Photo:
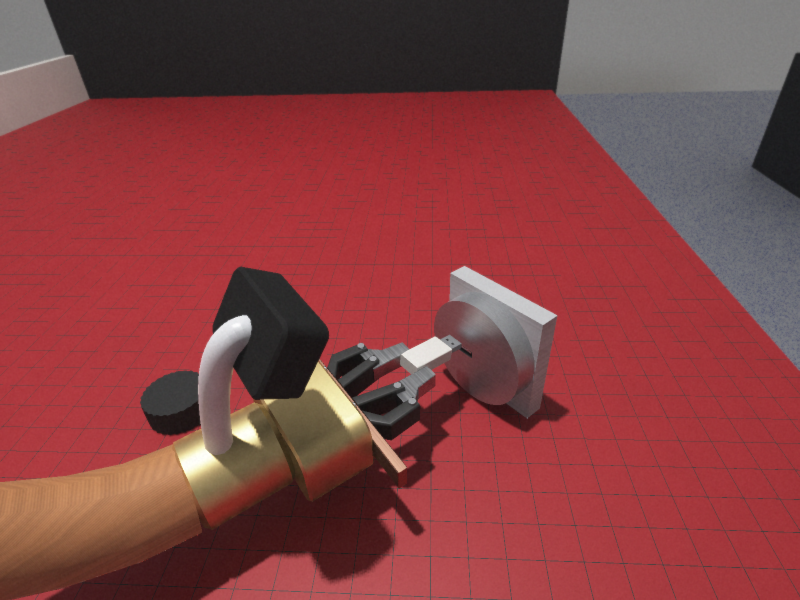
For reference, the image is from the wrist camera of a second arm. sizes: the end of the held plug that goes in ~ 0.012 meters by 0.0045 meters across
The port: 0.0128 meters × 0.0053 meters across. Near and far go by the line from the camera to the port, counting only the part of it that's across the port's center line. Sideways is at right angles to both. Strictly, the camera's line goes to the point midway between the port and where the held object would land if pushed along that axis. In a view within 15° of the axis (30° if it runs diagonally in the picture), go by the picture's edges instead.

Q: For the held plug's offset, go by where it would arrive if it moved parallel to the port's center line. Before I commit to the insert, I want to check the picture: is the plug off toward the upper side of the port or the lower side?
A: It's off toward the upper side in the picture.
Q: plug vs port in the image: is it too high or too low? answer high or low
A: high
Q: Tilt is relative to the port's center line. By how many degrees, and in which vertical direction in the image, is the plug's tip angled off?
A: 2° down
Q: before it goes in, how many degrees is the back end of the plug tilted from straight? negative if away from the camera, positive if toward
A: +5°
